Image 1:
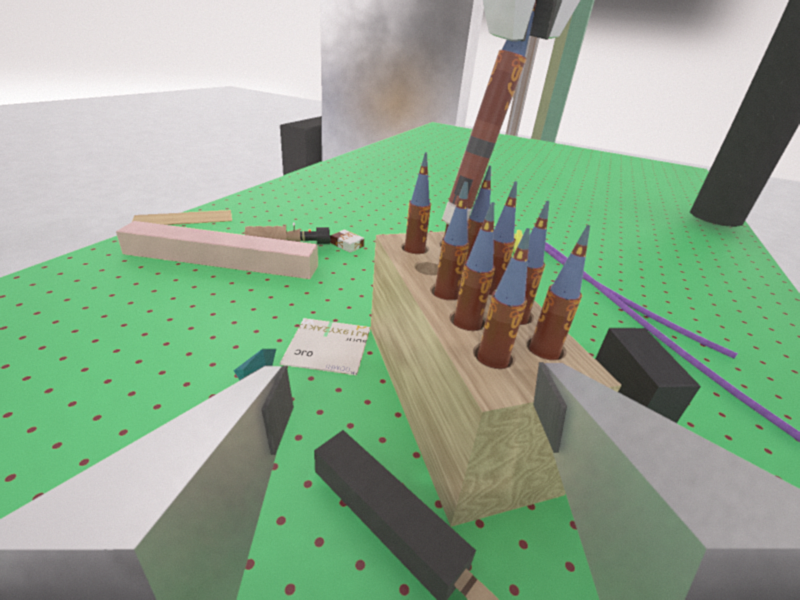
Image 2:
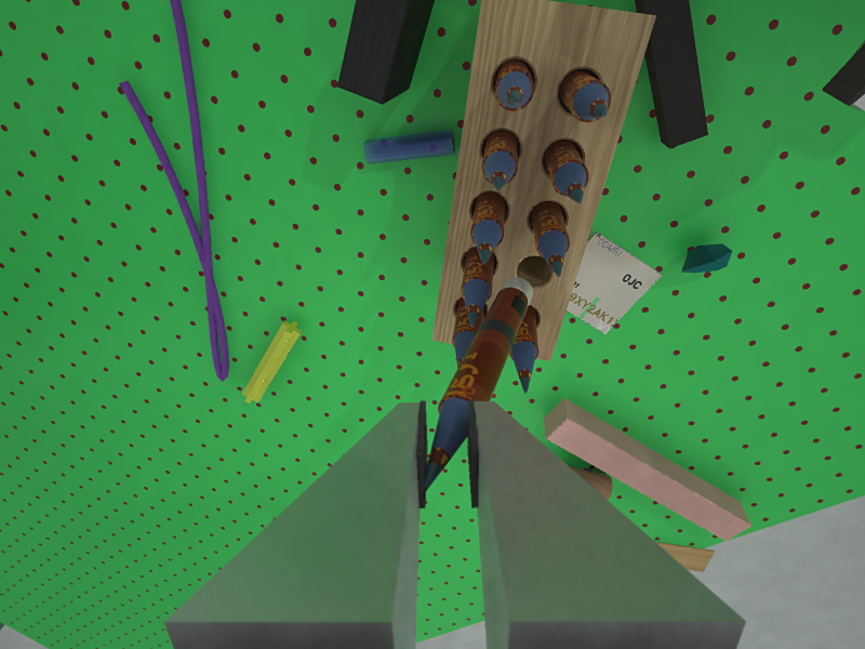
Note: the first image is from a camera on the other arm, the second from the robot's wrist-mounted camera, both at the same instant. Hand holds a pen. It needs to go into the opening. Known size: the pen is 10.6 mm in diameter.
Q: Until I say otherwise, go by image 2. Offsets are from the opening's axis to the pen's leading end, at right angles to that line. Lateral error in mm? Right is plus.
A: -6.2 mm
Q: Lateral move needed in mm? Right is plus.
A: 6.2 mm
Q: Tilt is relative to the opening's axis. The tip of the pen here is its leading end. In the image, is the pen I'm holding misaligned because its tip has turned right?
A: Yes
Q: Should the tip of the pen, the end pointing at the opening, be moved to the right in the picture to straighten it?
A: No
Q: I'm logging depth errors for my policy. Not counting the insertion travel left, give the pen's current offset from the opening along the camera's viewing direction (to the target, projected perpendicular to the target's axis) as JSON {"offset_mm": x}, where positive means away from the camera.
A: {"offset_mm": -4.2}
